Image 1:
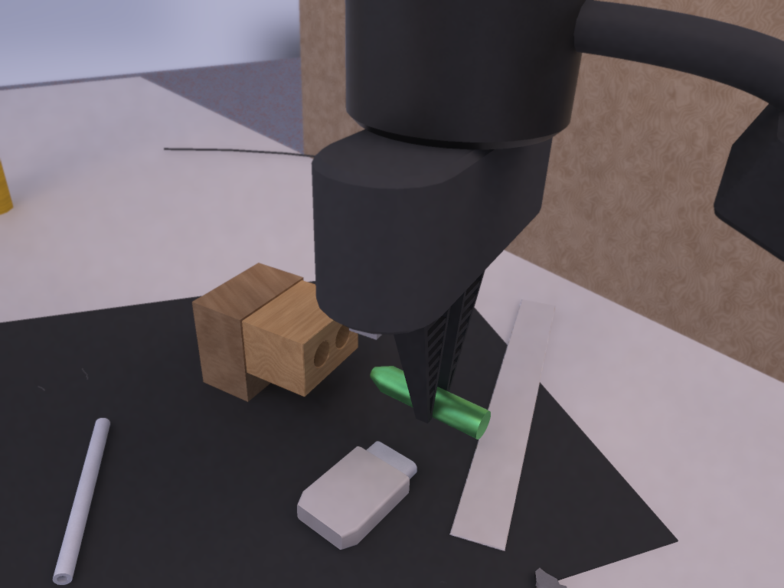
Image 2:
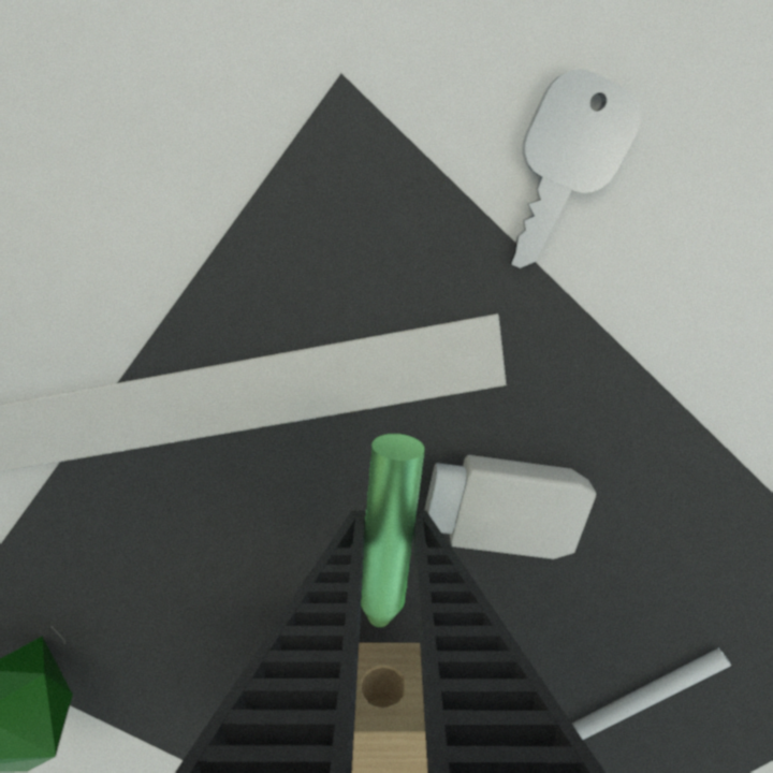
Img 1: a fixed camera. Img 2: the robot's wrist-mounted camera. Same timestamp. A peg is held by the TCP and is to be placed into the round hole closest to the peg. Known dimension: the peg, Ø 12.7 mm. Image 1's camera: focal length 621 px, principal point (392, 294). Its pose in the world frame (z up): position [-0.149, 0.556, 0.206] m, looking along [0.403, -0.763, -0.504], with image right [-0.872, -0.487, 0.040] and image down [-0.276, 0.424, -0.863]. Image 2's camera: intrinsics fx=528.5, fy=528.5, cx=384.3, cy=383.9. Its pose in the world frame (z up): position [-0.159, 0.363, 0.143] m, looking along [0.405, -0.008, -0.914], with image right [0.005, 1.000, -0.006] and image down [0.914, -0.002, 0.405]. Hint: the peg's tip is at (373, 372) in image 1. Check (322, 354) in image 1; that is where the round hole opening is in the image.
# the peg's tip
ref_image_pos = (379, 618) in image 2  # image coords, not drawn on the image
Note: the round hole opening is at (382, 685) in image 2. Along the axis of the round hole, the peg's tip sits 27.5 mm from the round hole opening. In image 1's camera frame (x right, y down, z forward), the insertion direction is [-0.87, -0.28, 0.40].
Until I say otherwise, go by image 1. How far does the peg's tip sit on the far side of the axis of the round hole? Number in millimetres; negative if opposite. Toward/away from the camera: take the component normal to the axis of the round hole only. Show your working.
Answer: Image 1: leading end at (373, 372), round hole at (322, 354)
Image 2: leading end at (379, 618), round hole at (382, 685)
Let g be the gap along the axis, d the offset away from image 1's camera, and s the offset downward in image 1
s ≈ -0.4 mm
In image 1 it looks 24.6 mm out along the axis: 0.88 g + 0.47 d = 24.6
In image 2 it looks -0.9 mm across the axis (right is positive): -0.74 d + 0.68 s = -0.9
Solving: g = 27.5 mm, d = 0.8 mm
Answer: 0.8
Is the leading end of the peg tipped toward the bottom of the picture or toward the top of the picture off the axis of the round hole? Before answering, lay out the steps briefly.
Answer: Leading end at (373, 372)
50 mm back along its center line: (471, 419)
If it were straight, that would be at (476, 411)
The difference has a component of 8.9 px toward the bottom of the picture
At about 2.41 px/mm, that's 8.9 / 2.41 = 3.7 mm
Its tail end leans asin(3.7 / 50) = 4° that way, so its leading end points toward the top of the picture
Answer: Up
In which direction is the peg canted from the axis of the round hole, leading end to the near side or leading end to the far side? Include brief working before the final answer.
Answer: Leading end at (373, 372)
50 mm back along its center line: (471, 419)
If it were straight, that would be at (476, 411)
The difference has a component of 1.6 px to the near side
At about 0.56 px/mm, that's 1.6 / 0.56 = 2.9 mm
Its tail end leans asin(2.9 / 50) = 3° that way, so its leading end points to the far side
Answer: Far side
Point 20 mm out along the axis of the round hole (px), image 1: (358, 367)
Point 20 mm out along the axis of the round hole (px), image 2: (382, 638)
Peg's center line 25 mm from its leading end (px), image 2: (387, 548)
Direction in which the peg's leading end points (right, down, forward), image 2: [-0.09, 0.92, 0.39]
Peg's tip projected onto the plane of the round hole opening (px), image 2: (380, 685)
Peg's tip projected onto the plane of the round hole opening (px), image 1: (323, 353)
